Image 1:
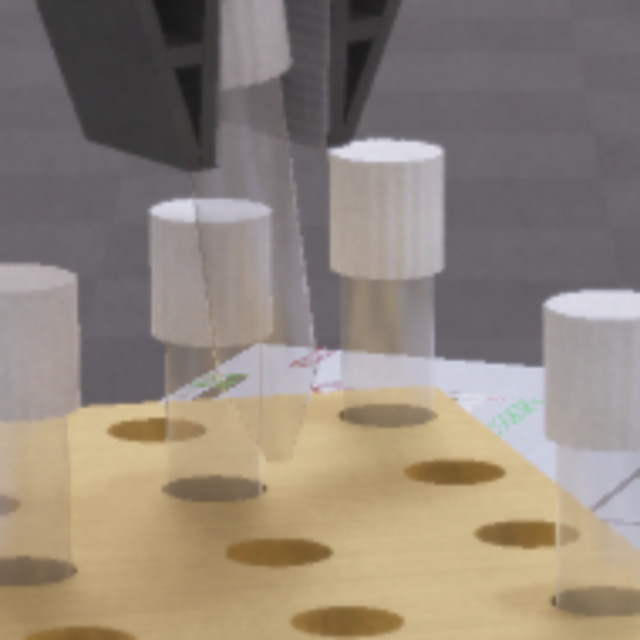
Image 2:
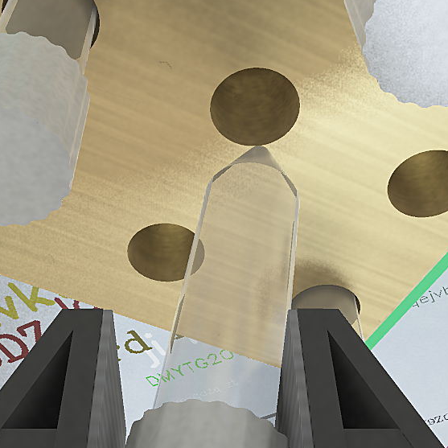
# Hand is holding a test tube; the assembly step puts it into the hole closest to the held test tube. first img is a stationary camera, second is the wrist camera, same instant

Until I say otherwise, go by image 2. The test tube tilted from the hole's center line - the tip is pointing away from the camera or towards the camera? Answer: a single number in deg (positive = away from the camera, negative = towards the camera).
+1

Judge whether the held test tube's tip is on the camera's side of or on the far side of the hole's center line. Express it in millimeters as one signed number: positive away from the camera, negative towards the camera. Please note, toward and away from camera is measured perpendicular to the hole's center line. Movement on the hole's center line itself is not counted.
0

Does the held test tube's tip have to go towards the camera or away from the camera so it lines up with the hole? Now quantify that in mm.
0 mm

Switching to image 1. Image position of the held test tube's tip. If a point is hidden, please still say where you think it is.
(279, 459)

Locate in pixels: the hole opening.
(278, 552)

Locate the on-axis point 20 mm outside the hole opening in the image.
(276, 379)

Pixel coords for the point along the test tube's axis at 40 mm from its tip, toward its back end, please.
(233, 114)

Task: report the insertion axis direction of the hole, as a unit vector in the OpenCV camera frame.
[-0.02, 0.94, 0.35]

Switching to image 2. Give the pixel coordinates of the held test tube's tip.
(259, 155)

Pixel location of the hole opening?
(254, 108)

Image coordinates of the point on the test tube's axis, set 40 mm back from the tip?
(218, 405)

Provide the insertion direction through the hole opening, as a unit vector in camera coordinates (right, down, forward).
[0.00, -0.64, 0.77]

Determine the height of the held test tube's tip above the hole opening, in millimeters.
11 mm

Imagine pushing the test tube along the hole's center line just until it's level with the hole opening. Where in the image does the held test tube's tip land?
(254, 110)

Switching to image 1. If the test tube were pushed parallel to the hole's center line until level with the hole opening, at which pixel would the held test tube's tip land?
(280, 553)

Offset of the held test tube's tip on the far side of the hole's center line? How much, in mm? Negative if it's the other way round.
0

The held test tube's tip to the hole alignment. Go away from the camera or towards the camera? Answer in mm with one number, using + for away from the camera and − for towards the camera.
0
